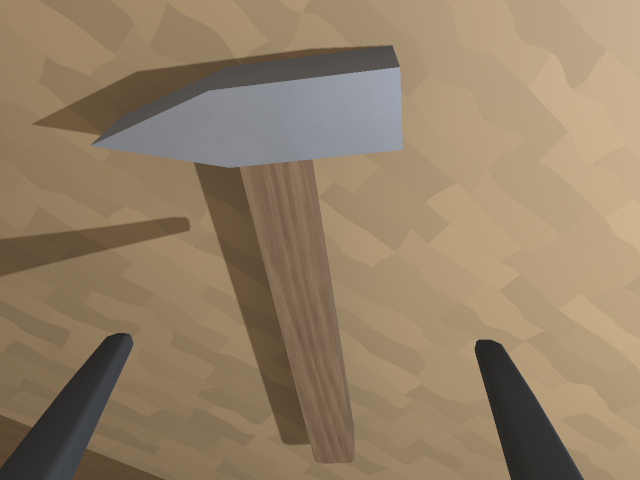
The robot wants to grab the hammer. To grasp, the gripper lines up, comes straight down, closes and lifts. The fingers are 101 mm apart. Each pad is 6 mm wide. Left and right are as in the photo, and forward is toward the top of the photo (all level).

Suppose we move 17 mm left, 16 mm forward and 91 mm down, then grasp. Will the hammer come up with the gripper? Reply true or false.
true

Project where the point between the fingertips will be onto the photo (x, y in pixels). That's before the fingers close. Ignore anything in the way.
(275, 156)

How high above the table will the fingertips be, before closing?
8 mm
